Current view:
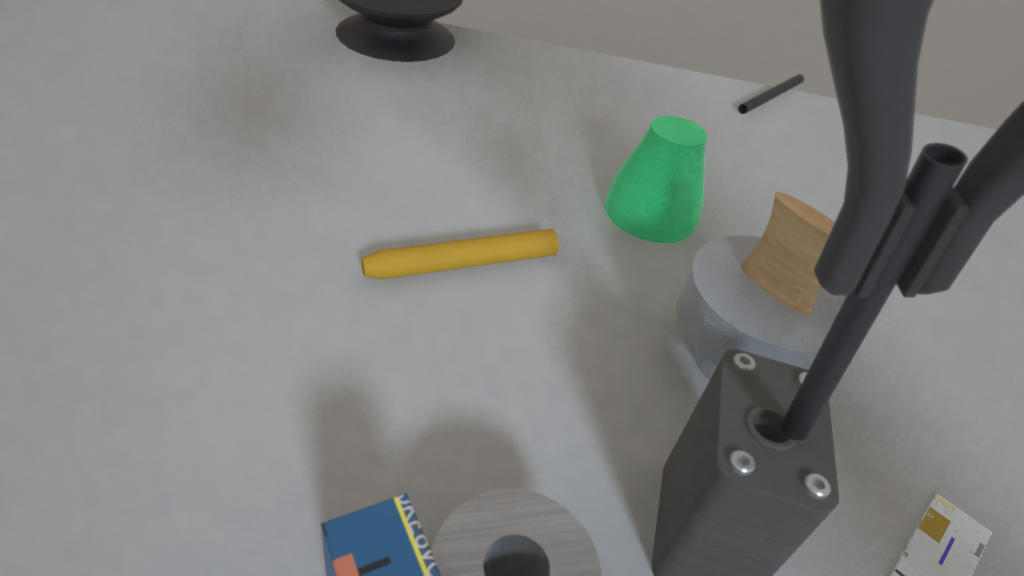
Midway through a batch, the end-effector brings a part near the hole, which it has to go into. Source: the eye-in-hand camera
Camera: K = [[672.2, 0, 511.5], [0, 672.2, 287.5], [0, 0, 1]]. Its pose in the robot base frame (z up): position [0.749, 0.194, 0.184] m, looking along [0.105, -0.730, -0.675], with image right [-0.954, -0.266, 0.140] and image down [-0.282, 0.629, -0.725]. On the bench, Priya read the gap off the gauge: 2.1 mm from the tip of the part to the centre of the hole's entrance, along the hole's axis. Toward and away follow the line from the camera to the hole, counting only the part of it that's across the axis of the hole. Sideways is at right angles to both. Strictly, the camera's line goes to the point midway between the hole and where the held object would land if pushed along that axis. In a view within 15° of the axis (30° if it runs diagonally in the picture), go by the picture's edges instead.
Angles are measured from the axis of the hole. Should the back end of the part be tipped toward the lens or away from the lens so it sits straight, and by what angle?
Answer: Away from the lens, 8.2°

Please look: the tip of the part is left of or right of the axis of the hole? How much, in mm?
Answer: Right, 4.4 mm

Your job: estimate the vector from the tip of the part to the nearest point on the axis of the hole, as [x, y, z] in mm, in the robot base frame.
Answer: [4.6, -0.6, 0.0]

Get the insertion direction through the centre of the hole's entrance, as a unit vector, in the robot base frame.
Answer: [0.00, 0.00, -1.00]

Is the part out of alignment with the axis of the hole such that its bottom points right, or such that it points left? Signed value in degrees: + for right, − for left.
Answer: 4.2

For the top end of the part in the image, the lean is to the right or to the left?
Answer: left

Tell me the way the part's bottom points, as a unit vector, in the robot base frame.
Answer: [-0.13, -0.10, -0.99]

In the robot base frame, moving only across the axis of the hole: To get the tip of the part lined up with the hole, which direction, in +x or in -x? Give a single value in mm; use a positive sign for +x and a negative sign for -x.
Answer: 4.6
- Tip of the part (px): [794, 428]
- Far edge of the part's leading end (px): [800, 420]
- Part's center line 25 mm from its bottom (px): [828, 366]
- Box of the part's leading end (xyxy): [781, 417, 808, 440]
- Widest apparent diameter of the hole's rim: 43 px
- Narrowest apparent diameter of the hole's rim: 28 px
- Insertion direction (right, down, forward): [-0.14, 0.72, 0.67]
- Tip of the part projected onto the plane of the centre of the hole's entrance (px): [791, 433]
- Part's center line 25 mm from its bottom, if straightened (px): [843, 362]
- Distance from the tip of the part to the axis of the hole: 4.6 mm
